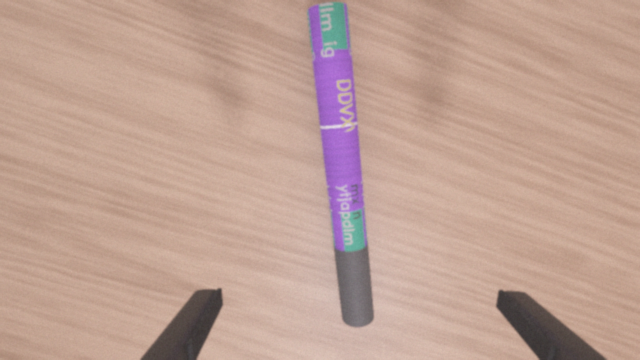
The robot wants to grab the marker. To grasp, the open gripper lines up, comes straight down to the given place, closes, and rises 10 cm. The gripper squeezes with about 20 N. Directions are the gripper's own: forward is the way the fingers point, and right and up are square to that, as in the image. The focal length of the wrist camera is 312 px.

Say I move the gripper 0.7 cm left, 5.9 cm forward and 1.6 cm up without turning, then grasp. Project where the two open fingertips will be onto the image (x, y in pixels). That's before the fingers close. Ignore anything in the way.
(244, 185) and (415, 186)

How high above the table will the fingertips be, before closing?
0.6 cm

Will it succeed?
Yes
